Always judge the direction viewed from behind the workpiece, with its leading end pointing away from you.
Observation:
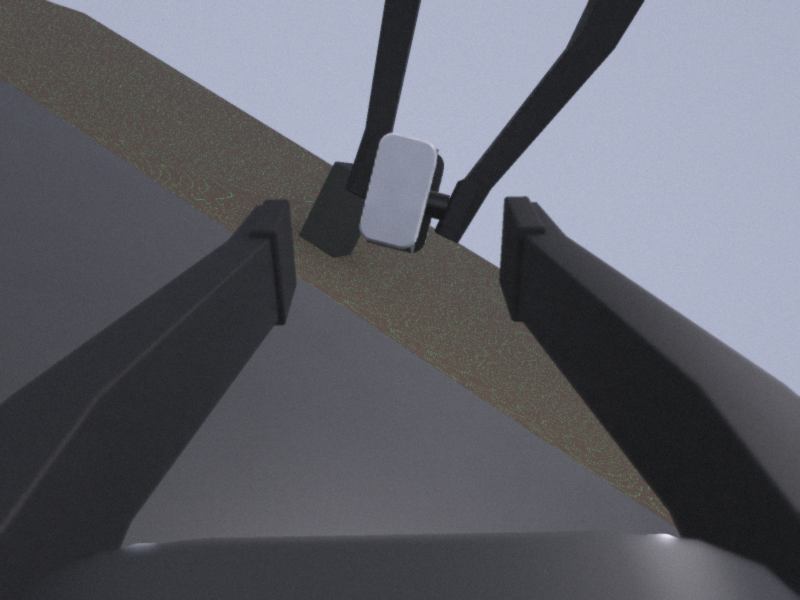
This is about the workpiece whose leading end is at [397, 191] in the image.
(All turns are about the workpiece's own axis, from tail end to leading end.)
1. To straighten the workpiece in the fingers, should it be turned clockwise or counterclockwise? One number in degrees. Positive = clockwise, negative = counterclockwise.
-11
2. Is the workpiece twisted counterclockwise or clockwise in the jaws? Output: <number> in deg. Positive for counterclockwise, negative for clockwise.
-11
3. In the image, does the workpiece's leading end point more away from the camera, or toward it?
Toward
